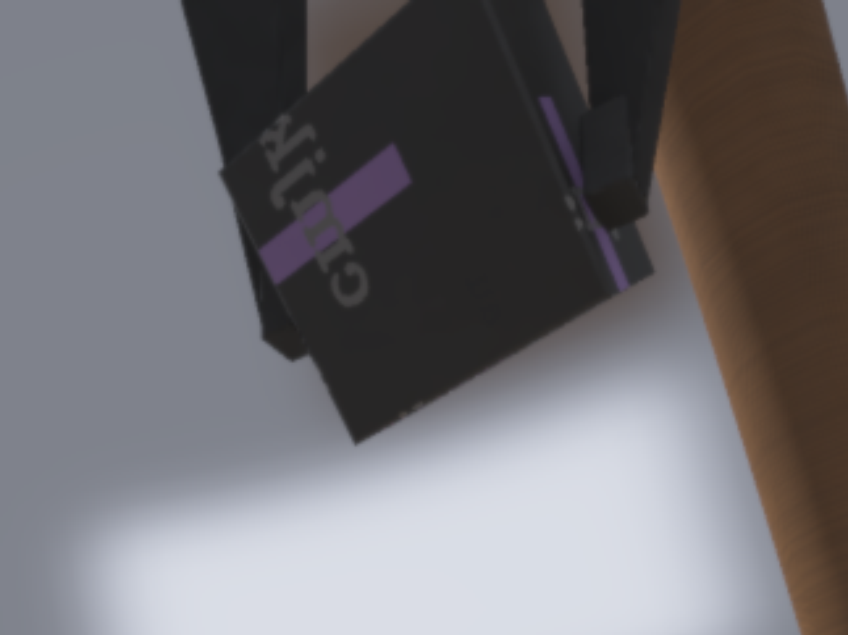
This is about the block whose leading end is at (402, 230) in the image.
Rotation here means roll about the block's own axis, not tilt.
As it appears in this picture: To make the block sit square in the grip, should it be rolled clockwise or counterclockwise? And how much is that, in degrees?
10.0 deg clockwise

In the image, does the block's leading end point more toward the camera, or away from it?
Toward

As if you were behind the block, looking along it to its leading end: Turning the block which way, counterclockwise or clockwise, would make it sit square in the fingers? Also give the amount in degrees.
10.0 deg counterclockwise

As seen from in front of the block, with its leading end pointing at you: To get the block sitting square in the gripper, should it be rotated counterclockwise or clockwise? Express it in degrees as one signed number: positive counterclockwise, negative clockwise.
-10.0

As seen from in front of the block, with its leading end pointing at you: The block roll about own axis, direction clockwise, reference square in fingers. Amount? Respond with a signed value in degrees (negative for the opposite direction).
-10.0
